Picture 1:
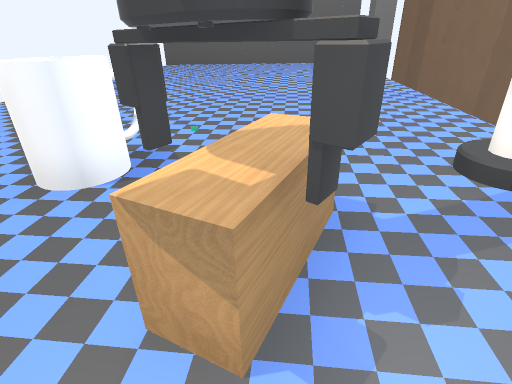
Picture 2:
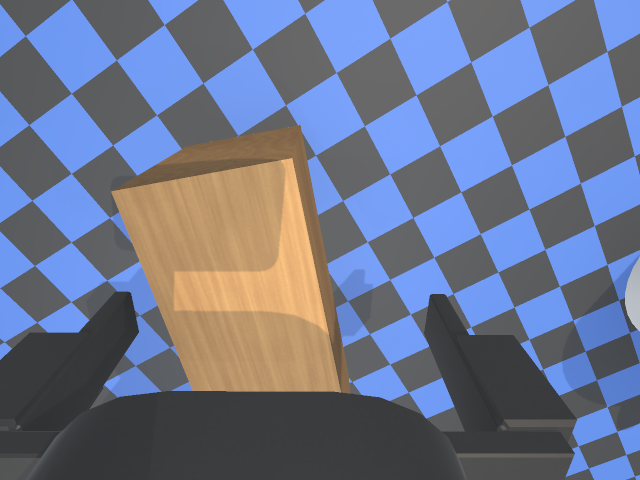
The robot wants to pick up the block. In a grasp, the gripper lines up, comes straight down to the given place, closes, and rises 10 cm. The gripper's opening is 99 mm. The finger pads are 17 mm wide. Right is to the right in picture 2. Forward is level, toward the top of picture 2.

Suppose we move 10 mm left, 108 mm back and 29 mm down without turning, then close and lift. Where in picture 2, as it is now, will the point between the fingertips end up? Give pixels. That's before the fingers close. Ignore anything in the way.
(274, 456)

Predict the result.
The fingers miss it, and close on air.

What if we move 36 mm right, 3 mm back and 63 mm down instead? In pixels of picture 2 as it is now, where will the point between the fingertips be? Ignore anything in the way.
(364, 245)

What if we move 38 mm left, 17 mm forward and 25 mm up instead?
(128, 315)

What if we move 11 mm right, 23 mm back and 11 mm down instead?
(313, 345)

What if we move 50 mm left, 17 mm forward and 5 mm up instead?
(116, 278)

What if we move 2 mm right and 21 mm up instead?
(285, 354)

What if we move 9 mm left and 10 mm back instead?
(256, 336)
